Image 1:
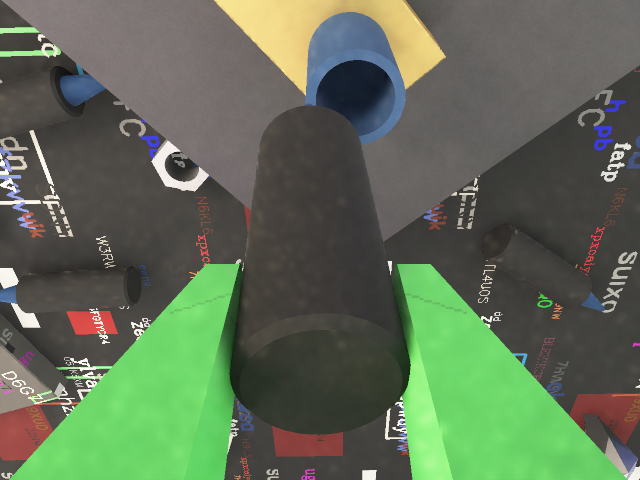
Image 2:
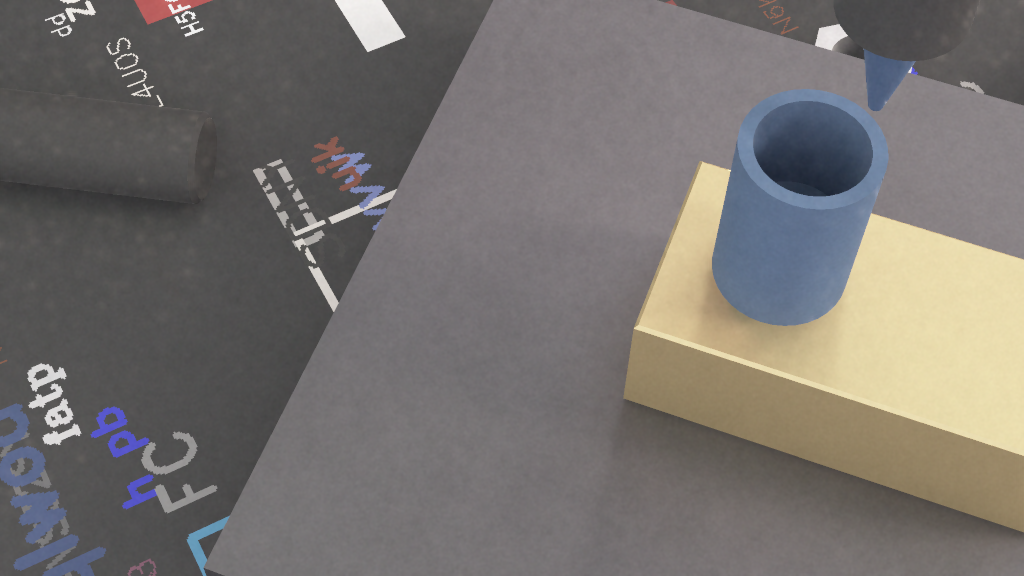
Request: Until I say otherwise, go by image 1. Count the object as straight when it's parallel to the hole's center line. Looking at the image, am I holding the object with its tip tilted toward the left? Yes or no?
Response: Yes
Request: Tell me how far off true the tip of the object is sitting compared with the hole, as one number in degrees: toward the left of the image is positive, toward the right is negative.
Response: 2°
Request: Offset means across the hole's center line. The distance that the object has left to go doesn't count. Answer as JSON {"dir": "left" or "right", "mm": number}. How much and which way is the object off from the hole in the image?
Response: {"dir": "left", "mm": 10}
